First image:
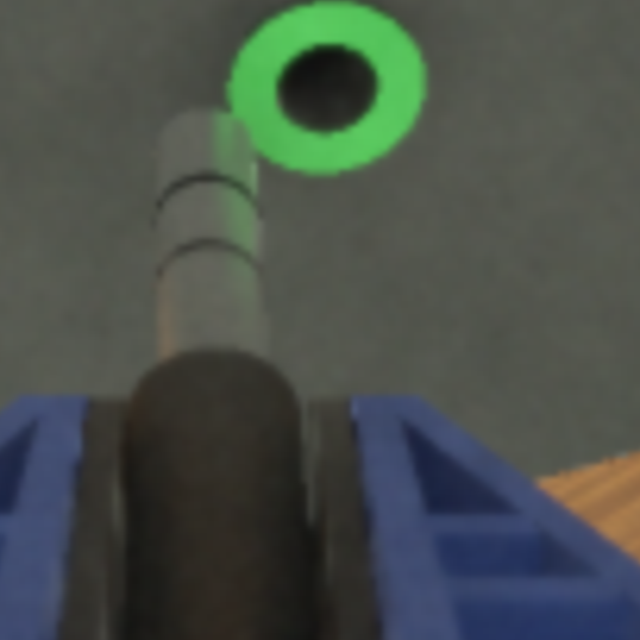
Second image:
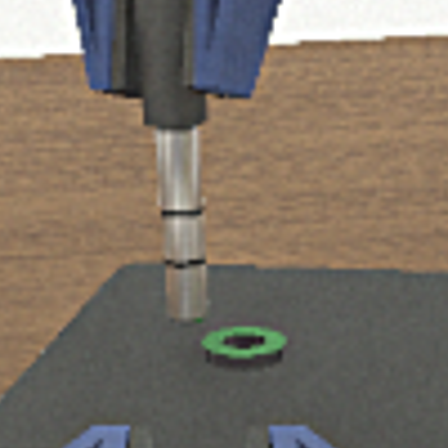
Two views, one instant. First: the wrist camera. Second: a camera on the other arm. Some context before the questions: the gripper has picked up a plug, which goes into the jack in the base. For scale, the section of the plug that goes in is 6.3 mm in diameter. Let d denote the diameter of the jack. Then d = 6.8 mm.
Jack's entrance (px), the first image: (327, 88)
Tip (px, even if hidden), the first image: (204, 144)
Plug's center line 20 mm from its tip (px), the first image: (210, 317)
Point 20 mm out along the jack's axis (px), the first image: (362, 260)
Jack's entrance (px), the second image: (243, 341)
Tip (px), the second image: (189, 320)
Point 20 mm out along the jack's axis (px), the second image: (240, 212)
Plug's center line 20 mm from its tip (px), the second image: (180, 190)
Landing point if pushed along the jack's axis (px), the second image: (190, 338)
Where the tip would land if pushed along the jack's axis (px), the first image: (201, 120)
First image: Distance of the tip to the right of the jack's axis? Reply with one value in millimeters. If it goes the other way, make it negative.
-8.3
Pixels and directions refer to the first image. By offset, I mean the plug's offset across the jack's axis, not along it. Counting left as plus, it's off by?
8.3 mm
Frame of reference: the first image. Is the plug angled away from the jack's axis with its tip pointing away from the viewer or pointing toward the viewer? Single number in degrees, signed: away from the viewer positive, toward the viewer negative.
2
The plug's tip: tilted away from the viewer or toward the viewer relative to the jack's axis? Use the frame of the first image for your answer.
Away
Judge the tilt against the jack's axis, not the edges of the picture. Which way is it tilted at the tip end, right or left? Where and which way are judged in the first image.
right
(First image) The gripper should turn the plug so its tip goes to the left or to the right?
So the tip goes to the left.
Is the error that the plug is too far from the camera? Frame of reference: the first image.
Yes
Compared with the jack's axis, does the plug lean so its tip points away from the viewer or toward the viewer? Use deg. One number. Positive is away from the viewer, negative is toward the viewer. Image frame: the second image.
-3
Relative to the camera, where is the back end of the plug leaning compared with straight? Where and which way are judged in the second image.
Away from the camera
